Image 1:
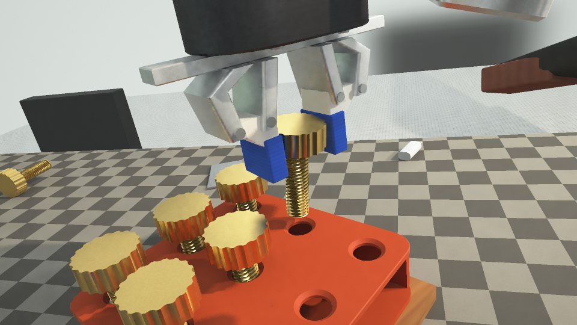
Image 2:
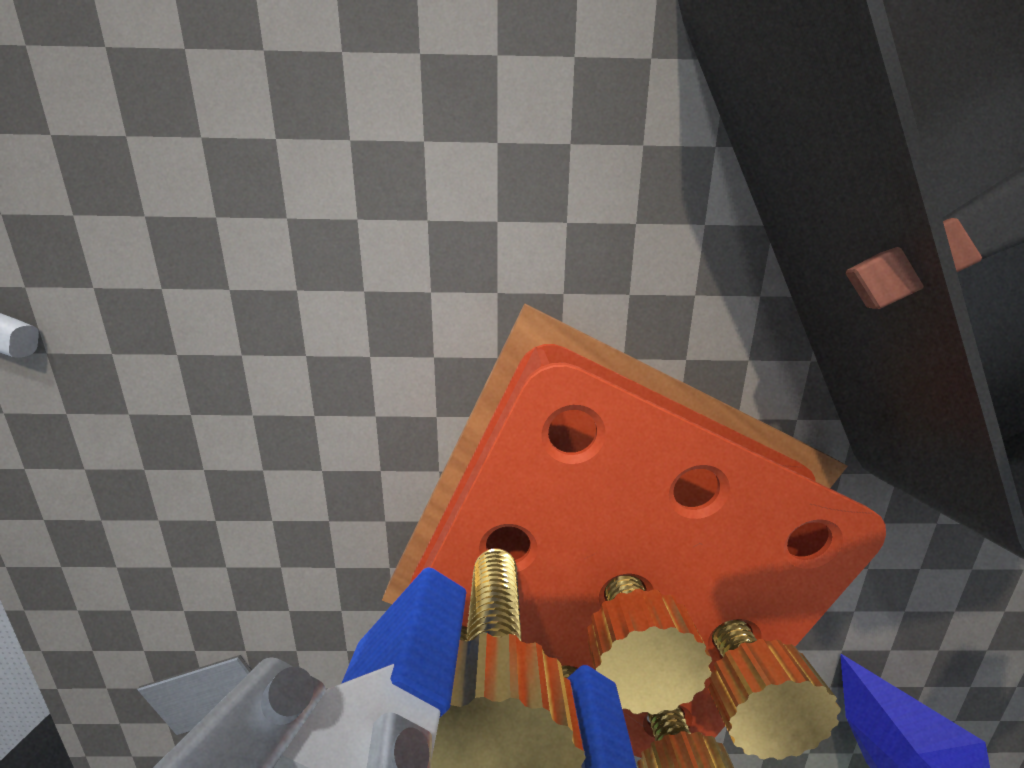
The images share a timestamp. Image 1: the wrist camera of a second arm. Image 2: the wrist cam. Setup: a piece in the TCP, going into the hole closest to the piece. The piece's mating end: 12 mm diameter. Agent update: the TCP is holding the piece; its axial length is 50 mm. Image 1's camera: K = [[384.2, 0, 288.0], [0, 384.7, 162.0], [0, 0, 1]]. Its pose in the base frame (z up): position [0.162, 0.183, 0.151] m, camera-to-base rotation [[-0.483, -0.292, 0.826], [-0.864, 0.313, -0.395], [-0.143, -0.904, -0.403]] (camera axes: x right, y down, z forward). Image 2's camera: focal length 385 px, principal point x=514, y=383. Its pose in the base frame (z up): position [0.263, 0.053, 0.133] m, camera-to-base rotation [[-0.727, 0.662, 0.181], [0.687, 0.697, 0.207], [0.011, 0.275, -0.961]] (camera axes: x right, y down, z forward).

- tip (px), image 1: x=297, y=212
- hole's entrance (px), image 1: x=299, y=225
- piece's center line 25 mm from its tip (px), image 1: x=296, y=170
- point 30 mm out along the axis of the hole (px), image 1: x=291, y=175
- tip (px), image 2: x=495, y=567
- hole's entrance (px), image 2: x=508, y=549
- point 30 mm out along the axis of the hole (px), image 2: x=507, y=644
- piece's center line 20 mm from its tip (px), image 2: x=494, y=622
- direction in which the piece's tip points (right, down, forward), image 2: [-0.04, -0.16, 0.99]
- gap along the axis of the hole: 6.1 mm
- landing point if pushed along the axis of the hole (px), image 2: x=496, y=551
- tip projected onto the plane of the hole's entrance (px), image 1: x=299, y=222

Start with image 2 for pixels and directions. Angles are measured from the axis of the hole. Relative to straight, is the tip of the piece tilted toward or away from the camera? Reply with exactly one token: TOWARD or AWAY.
AWAY

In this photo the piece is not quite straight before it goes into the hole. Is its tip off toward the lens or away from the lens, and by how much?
Away from the lens, 7°

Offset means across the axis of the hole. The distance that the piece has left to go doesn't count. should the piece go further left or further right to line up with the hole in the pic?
further right

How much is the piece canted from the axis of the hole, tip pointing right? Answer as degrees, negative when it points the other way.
-1

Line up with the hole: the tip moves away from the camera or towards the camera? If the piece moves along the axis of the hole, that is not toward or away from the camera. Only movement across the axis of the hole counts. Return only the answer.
towards
